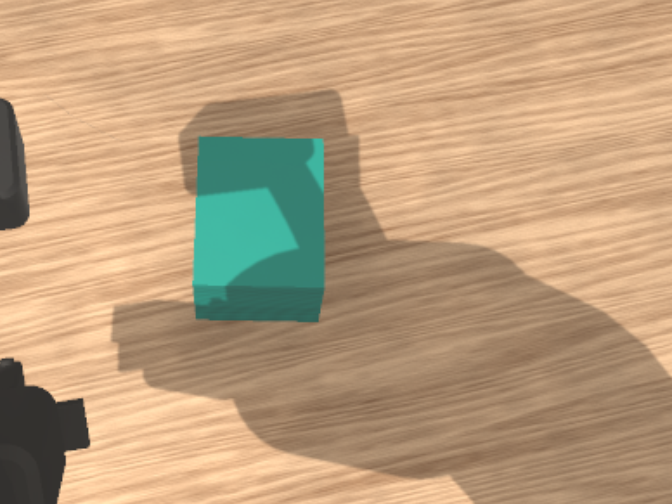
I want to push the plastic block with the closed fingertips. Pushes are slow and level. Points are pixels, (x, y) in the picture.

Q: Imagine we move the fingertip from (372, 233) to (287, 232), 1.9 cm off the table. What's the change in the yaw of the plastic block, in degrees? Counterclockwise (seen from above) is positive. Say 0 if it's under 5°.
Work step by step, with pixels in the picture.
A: In the picture, it goes mostly left.
The center of mass is at (259, 230).
The push's line passes through the center of mass.
Pushing left, through the center of mass, slides it with almost no turn.
Answer: 0
